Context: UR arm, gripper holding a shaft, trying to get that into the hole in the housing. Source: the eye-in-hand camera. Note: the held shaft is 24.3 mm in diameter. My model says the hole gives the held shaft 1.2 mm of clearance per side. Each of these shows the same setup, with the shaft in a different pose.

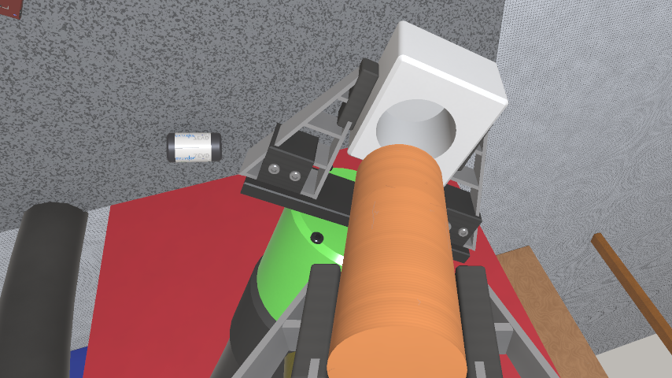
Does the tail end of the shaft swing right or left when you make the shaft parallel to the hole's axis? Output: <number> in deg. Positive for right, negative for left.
0
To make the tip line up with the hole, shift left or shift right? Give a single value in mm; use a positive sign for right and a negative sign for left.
5.4
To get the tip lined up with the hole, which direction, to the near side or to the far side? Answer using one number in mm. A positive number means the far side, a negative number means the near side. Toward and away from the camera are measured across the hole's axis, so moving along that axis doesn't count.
4.5
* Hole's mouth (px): [415, 132]
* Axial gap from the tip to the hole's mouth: 27.7 mm

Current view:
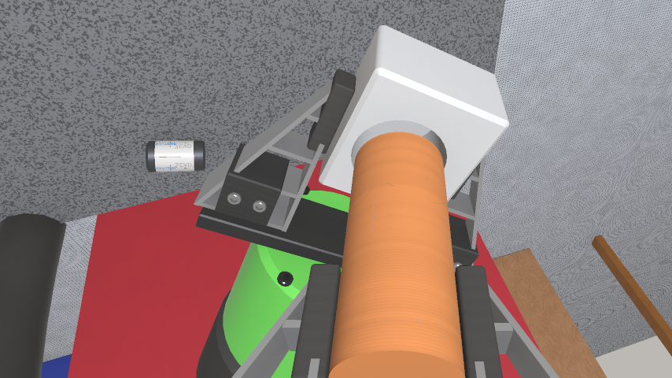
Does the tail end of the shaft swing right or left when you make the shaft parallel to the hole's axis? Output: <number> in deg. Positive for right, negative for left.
0
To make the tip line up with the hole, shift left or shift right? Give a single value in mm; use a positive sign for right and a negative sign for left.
0.0
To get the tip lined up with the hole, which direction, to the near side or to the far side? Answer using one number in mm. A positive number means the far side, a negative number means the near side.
0.0
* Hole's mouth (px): [398, 158]
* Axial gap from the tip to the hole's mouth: 3.4 mm

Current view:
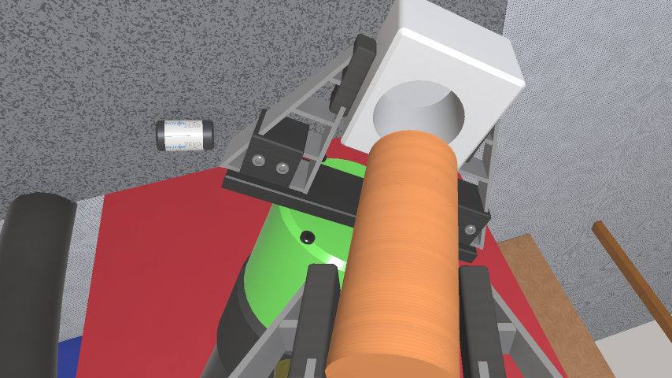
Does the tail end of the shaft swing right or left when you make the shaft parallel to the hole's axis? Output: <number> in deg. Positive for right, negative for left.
5
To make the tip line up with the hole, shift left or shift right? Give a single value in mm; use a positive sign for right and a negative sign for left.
2.2
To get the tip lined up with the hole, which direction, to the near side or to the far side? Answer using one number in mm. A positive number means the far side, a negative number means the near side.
-3.5
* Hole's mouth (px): [418, 119]
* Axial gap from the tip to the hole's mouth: 15.3 mm
